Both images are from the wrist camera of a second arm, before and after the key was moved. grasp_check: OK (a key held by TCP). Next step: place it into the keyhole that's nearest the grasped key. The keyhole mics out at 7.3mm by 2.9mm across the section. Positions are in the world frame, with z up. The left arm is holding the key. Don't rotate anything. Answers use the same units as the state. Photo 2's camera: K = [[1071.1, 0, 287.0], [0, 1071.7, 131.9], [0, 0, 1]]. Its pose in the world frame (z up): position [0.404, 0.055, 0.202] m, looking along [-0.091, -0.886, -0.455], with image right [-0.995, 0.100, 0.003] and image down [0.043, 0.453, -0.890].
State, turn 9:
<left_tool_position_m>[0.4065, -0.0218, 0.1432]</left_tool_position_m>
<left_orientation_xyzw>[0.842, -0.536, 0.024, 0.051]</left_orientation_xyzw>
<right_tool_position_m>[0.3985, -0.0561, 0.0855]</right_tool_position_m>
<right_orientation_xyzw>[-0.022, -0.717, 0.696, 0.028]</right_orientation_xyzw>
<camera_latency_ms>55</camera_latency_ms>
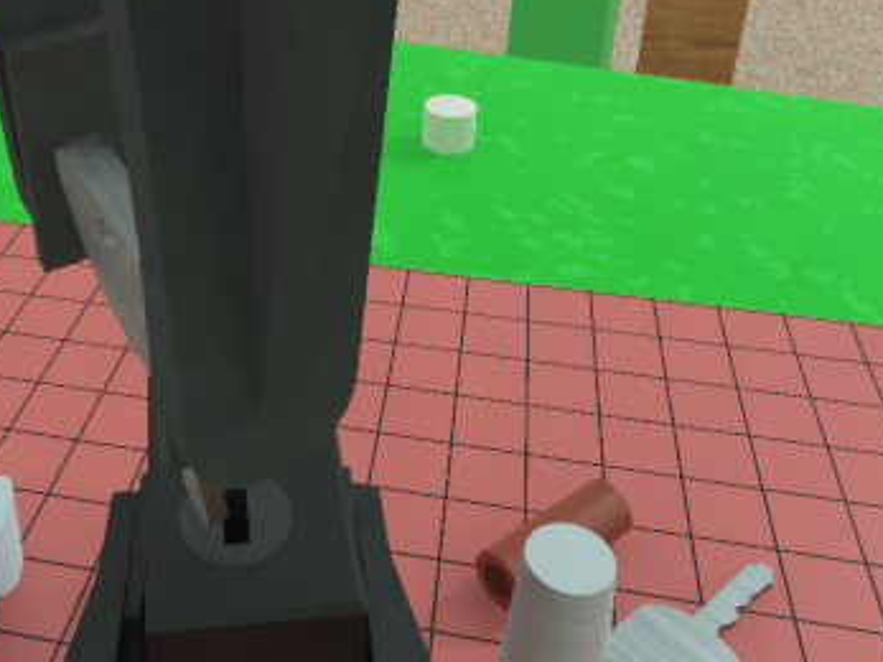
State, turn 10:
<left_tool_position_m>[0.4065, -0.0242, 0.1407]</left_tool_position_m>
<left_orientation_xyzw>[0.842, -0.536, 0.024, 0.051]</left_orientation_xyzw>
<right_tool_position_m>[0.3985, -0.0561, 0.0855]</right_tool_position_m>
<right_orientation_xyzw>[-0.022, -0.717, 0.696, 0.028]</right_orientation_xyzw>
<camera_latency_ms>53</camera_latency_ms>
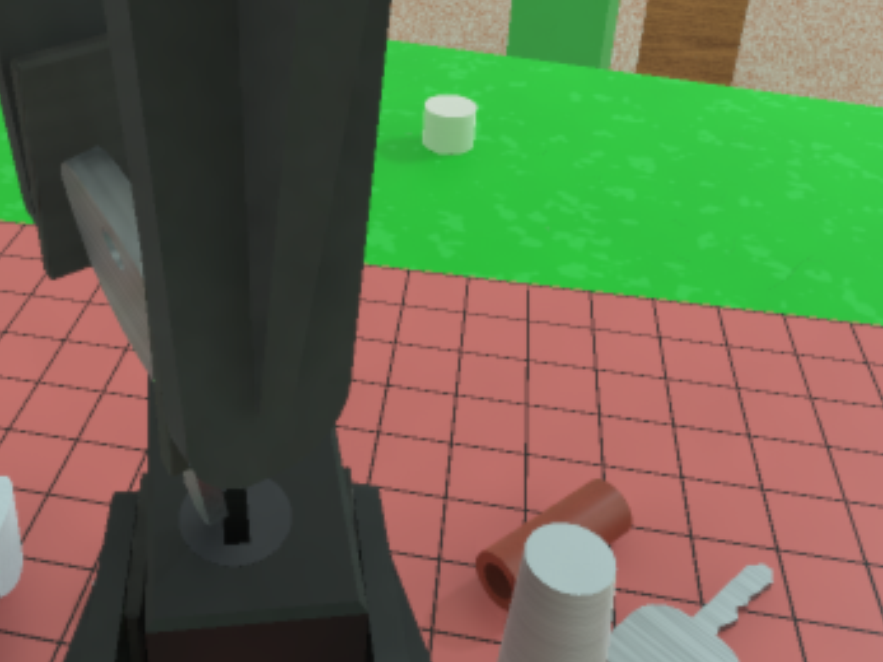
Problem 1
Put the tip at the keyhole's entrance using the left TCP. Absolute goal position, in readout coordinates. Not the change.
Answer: [0.4036, -0.0243, 0.1394]

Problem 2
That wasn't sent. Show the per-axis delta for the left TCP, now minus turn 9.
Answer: [0.0000, -0.0024, -0.0025]

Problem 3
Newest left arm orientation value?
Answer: [0.842, -0.536, 0.024, 0.051]
